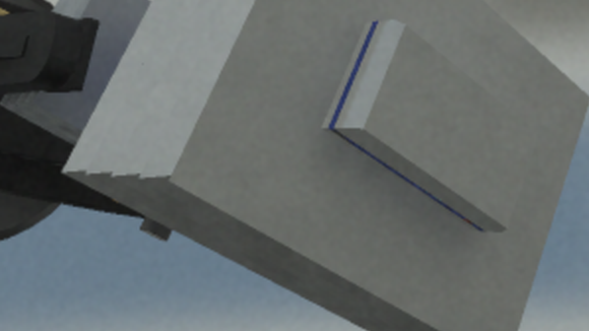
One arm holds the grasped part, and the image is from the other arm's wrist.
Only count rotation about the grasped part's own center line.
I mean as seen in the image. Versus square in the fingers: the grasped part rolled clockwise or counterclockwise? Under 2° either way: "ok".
clockwise

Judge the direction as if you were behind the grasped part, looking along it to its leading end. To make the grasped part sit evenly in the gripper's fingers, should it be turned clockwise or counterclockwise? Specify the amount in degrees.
15° clockwise

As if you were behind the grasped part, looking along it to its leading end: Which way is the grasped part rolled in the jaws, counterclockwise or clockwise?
counterclockwise

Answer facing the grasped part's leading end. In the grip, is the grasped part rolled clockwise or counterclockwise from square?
clockwise
